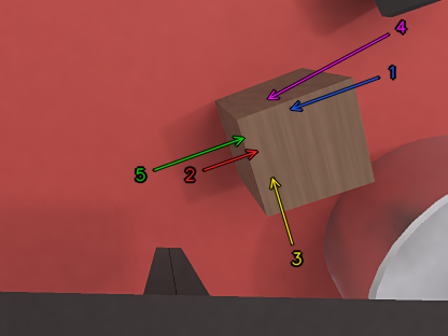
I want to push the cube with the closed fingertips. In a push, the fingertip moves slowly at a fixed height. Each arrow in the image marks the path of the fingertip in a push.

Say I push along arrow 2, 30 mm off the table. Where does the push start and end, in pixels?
From (204, 170) to (256, 151)

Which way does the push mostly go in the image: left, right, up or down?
right

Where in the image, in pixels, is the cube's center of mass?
(285, 136)

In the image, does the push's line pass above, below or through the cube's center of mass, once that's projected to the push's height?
Through it

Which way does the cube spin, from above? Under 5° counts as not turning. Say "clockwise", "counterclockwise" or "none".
none
